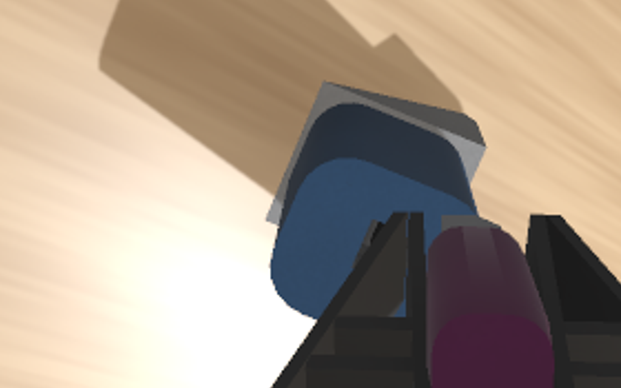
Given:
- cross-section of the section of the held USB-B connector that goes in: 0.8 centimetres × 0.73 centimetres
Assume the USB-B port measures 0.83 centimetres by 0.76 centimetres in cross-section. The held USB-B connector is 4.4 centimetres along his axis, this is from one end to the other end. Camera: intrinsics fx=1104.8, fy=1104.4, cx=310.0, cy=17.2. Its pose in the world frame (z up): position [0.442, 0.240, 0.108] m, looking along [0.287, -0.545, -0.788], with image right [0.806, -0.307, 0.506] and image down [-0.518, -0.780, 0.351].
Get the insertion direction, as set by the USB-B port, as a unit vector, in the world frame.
[0.40, -0.43, -0.81]
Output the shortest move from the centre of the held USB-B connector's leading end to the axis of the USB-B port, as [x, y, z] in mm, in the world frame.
[-13.0, -6.6, -3.0]
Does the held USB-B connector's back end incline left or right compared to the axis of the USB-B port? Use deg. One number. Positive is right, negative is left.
-2
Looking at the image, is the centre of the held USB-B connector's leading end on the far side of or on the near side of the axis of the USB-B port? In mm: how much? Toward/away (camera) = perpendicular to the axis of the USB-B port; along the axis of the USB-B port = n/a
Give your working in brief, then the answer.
Leading end at (470, 247), USB-B port at (385, 253)
Gap along the axis ≈ 26.0 mm
Pushed straight in, it lands at (454, 182)
Its miss has a component of 60.9 px to the near side
Scale that way ≈ 6.48 px/mm
Offset = 60.9 / 6.48 = 9.4 mm
Answer: Near side, 9.4 mm
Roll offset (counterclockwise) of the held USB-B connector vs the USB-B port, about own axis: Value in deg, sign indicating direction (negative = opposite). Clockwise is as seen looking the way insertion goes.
22
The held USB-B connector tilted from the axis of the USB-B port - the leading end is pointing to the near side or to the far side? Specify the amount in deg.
Far side, 8 deg
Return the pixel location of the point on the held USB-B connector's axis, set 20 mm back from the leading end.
(478, 292)
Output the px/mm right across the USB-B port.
6.7
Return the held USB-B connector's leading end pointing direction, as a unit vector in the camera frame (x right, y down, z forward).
[0.10, -0.03, 0.99]
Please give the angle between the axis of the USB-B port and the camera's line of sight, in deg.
21 deg
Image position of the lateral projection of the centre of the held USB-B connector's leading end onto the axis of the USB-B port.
(389, 329)
